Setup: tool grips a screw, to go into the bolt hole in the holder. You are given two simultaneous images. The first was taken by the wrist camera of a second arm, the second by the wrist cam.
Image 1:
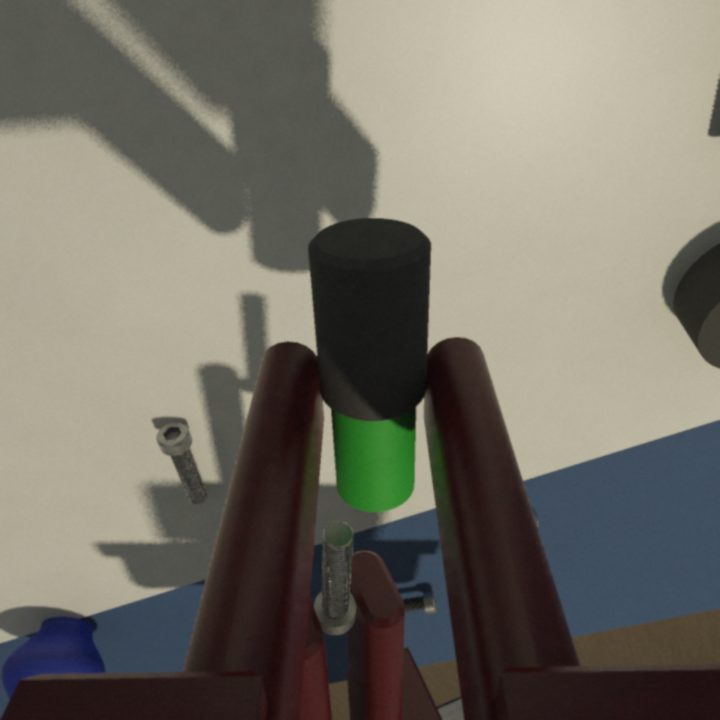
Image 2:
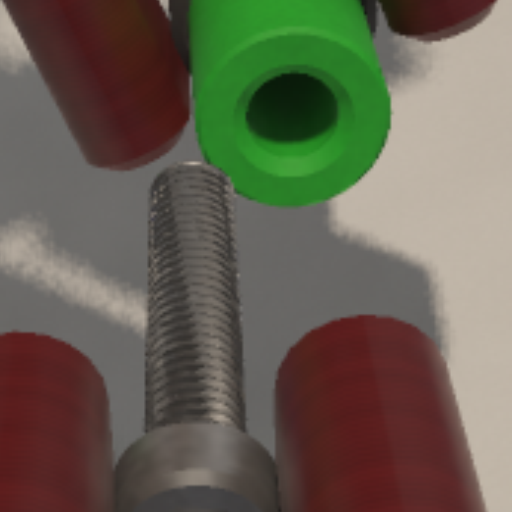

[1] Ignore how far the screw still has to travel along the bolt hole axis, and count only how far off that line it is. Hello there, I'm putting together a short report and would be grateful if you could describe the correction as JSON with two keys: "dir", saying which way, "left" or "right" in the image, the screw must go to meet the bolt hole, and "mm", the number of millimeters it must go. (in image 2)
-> {"dir": "right", "mm": 8}
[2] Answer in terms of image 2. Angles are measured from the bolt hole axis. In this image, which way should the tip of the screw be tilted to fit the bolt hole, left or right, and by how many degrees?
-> Left, 2 degrees
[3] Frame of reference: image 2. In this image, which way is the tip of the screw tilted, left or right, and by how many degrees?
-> Right, 2 degrees
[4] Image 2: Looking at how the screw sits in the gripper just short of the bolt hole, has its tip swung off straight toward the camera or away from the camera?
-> Its tip has swung 9° toward the camera.
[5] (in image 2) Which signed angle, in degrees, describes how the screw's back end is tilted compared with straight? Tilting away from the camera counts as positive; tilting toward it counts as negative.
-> +9°
